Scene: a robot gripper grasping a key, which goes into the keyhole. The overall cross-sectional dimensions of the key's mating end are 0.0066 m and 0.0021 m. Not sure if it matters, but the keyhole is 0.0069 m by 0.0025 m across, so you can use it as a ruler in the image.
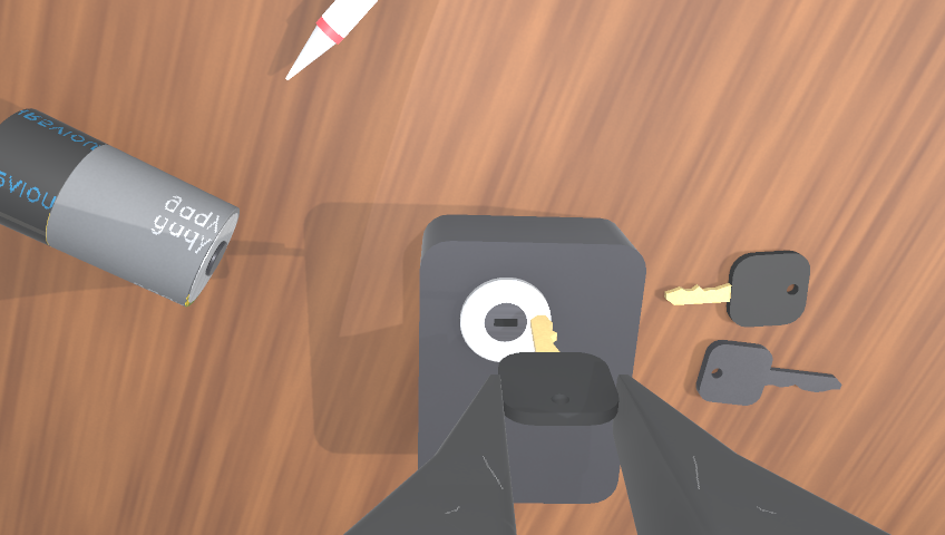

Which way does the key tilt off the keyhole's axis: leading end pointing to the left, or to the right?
Right

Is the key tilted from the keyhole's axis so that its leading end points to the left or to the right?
Right

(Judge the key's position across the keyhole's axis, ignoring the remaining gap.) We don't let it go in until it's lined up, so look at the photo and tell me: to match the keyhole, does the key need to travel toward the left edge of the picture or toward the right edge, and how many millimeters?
Toward the left edge, 10 mm

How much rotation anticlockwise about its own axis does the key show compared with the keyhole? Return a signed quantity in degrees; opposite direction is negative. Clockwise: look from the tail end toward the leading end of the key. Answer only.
2.1

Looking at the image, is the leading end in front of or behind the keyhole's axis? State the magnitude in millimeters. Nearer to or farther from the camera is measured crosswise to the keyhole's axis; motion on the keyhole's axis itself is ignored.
In front, 3 mm

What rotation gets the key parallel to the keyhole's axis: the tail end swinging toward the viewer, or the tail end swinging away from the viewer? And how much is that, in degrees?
Toward, 1.2°

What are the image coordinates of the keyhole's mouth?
(505, 322)

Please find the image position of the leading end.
(541, 318)

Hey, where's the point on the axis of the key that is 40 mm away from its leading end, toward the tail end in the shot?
(558, 398)

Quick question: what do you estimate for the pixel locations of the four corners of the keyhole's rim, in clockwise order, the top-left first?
(494, 318), (517, 318), (517, 326), (493, 326)

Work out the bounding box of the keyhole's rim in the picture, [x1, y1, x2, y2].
[493, 318, 517, 326]

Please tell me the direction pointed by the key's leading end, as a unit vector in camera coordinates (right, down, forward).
[0.00, -0.38, 0.93]

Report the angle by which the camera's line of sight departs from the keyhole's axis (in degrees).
25.6°

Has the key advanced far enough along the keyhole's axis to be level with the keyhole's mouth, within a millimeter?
No

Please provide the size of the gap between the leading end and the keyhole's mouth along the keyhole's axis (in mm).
10 mm

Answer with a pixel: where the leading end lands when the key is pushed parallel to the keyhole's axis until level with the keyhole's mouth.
(537, 304)

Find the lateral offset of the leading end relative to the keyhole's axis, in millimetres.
11 mm
